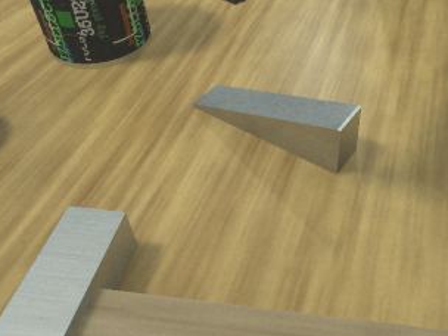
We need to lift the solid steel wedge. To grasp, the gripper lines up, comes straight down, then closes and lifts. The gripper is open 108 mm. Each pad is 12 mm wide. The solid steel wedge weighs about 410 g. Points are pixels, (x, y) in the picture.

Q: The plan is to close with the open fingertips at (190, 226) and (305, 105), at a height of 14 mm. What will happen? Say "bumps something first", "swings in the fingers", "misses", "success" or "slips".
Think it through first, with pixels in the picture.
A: Way in: clear.
The fingers overlap it by 12 mm from their tips.
Width at the pads: 24 mm
Once gripped, the pads press on it head-on.
Weight: about 410 g
Center of mass: (291, 122), 1 mm horizontally from the middle of where it's gripped
The pads can hold that.
Answer: success
